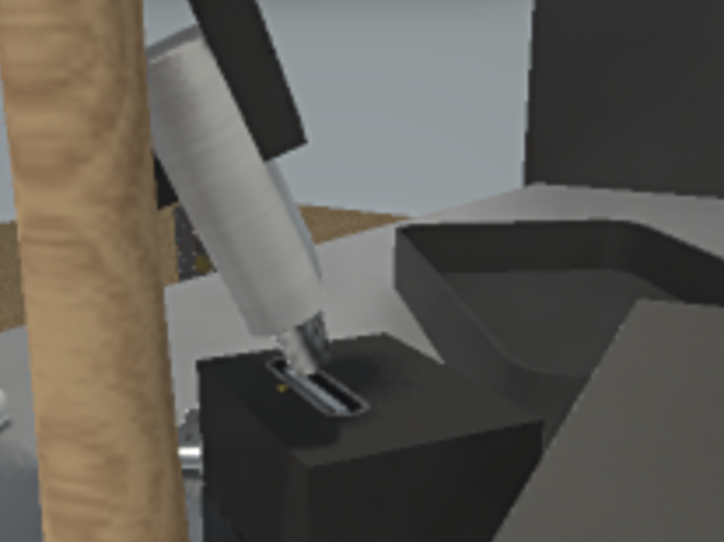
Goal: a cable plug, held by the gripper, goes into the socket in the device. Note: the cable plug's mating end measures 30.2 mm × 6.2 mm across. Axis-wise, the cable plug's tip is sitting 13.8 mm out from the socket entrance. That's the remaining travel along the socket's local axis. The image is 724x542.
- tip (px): (307, 332)
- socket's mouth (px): (314, 384)
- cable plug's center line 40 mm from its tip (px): (192, 96)
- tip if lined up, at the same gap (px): (313, 309)
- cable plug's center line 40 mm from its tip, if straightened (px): (303, 68)
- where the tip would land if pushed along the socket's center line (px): (309, 413)
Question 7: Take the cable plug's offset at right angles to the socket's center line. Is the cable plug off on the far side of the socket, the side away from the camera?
No
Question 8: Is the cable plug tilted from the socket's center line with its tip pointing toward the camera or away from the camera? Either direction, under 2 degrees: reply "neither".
away
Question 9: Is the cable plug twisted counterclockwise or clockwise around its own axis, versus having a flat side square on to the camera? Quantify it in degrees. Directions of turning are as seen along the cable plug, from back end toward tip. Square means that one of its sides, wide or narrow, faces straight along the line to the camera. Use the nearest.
clockwise, 7.0 degrees
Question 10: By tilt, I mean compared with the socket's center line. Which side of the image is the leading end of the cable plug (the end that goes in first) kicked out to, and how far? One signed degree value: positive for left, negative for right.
-23.0°
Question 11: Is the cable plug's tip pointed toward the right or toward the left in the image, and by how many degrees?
Toward the right, 23.0°
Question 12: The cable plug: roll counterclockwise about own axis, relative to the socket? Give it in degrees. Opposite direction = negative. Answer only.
-21.7
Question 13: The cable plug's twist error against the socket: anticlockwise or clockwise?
The twist error is clockwise.
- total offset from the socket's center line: 14 mm
